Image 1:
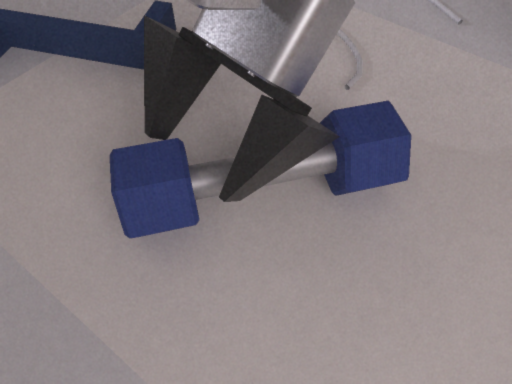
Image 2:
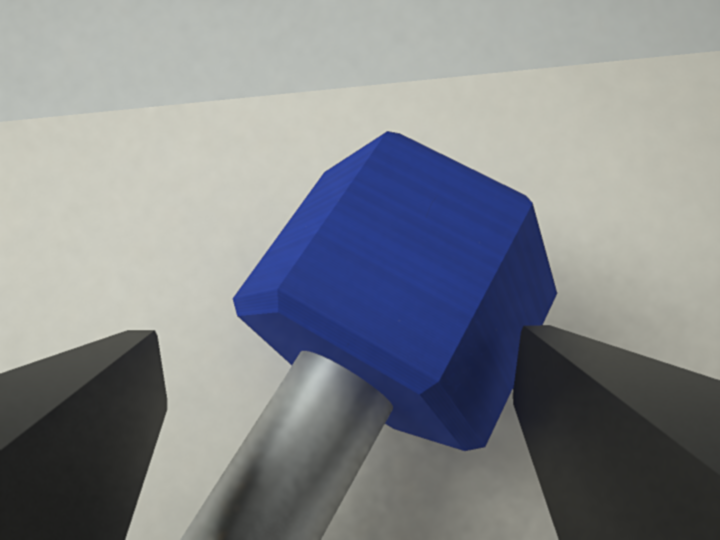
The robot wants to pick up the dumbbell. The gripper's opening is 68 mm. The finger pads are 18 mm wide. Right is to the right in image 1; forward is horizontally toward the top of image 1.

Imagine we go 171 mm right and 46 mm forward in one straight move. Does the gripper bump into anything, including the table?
Yes.
